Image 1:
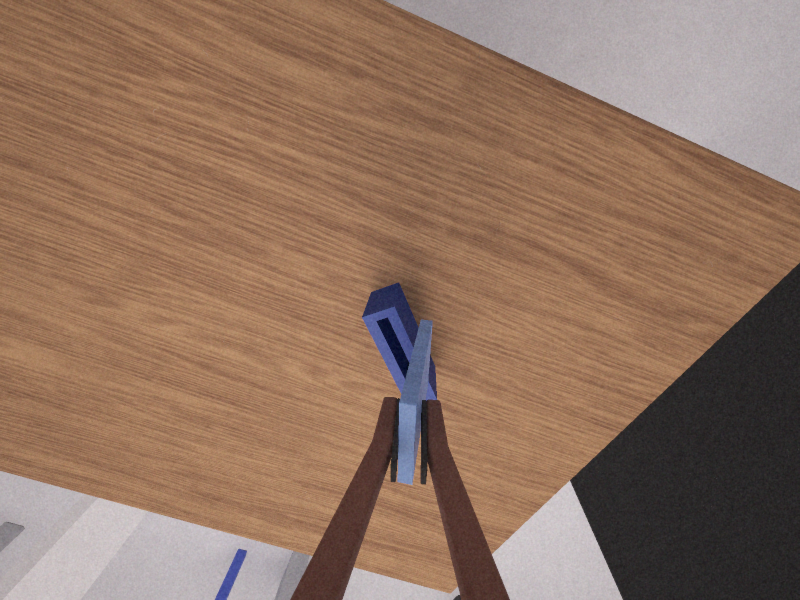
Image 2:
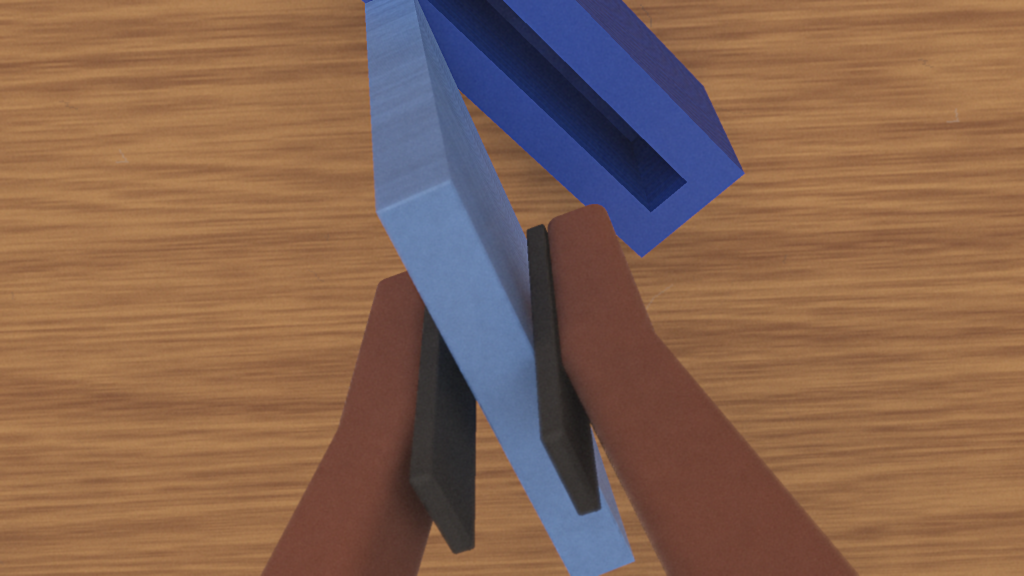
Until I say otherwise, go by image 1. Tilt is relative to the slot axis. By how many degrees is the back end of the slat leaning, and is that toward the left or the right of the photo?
7°, toward the left.
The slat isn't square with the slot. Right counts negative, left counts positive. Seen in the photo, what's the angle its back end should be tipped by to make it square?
-7°
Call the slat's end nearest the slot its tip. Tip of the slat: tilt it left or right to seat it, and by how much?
Left by 7°
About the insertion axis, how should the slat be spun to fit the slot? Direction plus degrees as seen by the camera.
CCW 23°
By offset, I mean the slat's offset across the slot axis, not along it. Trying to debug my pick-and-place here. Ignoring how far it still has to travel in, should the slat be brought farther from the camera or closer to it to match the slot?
Farther
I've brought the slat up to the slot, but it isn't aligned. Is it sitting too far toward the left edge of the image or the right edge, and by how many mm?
The right edge, 16.4 mm
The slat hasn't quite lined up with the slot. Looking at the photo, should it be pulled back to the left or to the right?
It should be pulled back to the left.
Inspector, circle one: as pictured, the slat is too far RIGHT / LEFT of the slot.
Right
